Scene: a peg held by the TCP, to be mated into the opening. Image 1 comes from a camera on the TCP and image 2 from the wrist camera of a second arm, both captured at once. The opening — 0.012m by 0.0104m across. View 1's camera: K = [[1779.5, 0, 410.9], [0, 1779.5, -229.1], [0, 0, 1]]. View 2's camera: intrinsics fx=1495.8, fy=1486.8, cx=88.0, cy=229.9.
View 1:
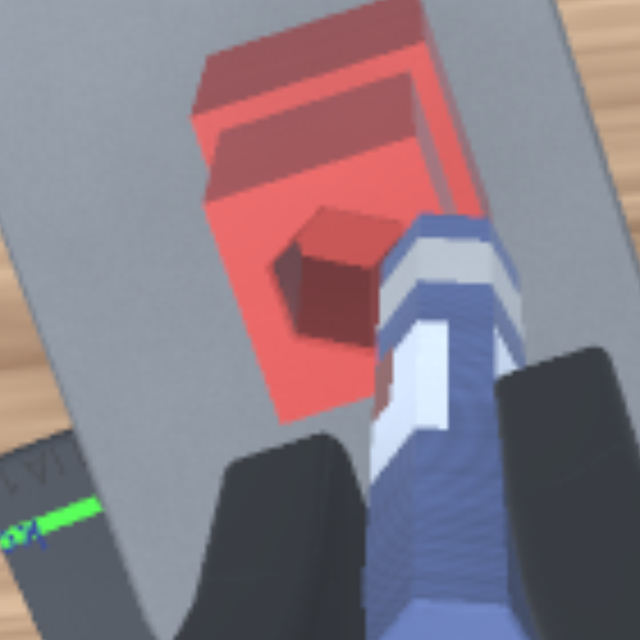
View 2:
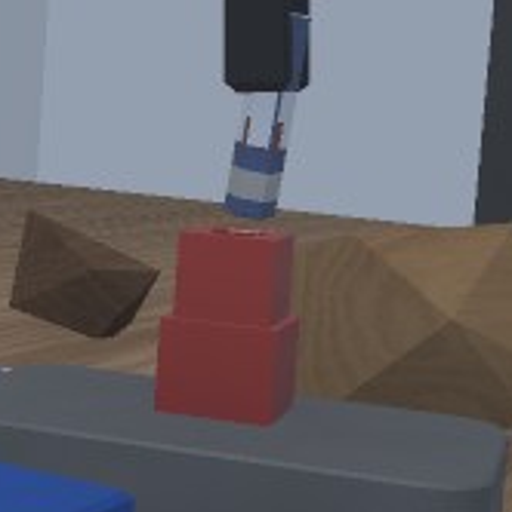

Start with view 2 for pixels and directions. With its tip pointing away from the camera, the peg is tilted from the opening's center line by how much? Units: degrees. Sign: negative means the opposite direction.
6

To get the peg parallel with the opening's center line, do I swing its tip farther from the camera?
No

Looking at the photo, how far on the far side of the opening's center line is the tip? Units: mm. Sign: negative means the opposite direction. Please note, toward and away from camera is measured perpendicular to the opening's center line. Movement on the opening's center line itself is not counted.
8.0

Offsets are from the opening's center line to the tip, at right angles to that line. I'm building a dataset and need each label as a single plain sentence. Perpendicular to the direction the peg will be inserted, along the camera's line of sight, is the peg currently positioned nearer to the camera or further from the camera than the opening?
It is positioned further from the camera.

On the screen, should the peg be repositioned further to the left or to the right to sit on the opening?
It should be repositioned further to the left.

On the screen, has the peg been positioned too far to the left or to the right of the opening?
It has been positioned too far to the right.

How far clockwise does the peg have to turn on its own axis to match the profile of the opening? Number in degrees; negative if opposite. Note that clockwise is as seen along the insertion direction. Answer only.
8

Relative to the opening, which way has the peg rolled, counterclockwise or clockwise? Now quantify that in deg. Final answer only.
Counterclockwise, 8 degrees

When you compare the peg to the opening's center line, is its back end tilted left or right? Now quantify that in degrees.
Right, 6 degrees
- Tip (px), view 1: (449, 265)
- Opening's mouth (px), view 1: (347, 281)
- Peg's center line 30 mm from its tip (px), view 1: (453, 536)
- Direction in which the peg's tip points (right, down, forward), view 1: [0.01, -0.27, 0.96]
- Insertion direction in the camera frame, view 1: [-0.03, -0.13, 0.99]
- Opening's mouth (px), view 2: (238, 232)
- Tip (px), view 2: (248, 214)
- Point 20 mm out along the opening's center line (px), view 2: (245, 131)
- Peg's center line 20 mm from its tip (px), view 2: (266, 117)
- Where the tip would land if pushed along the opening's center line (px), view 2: (247, 229)
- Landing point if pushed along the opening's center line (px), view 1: (447, 249)
